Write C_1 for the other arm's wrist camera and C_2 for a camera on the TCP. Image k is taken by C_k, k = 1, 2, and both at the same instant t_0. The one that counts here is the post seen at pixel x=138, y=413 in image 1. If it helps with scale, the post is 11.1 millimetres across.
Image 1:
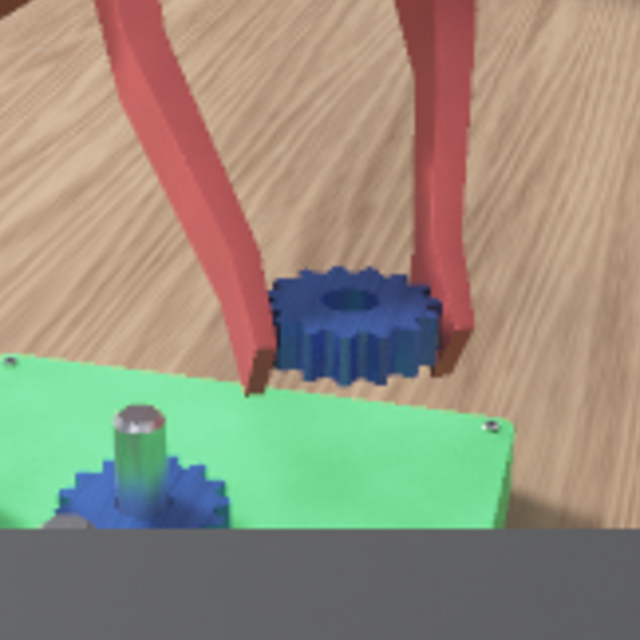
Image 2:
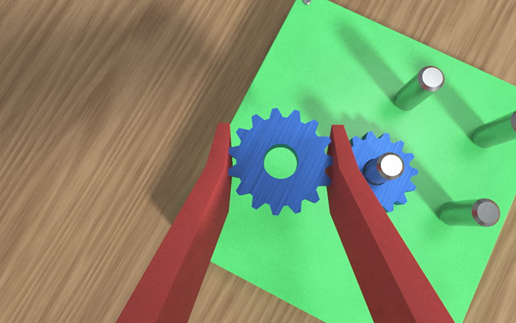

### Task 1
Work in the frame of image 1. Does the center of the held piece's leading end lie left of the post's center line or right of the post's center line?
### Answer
Right

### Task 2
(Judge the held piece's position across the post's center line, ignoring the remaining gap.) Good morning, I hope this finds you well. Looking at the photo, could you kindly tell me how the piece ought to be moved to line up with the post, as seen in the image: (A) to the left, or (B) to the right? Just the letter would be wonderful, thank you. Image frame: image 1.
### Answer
A

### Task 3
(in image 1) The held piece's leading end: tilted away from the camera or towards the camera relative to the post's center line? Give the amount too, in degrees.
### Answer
4 degrees towards

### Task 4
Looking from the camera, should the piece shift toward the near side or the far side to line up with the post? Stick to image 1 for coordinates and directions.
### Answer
Near side

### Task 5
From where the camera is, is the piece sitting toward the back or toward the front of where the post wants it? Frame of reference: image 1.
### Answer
back

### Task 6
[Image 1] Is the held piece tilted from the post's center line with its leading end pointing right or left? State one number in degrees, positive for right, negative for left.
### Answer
-1

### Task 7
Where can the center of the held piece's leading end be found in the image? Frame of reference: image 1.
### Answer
[348, 346]

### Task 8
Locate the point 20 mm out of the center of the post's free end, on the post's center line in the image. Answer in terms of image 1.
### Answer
[134, 326]

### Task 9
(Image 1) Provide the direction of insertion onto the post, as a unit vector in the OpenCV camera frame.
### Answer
[0.01, 0.90, 0.44]

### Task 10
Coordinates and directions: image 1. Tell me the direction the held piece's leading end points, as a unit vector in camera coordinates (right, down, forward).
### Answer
[0.00, 0.93, 0.38]

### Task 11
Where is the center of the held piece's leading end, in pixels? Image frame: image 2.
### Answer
[280, 163]

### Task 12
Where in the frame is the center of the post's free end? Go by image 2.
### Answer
[391, 165]

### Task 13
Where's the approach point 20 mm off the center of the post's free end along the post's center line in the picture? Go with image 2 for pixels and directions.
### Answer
[410, 157]

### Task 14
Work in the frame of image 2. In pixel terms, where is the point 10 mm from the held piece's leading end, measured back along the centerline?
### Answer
[280, 161]

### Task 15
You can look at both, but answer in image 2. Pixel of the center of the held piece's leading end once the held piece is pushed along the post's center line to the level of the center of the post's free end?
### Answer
[279, 167]

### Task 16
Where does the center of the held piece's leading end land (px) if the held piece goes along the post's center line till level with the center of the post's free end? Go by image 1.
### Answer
[347, 388]

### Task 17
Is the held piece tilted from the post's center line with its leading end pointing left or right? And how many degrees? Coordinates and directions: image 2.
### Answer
1 degree right
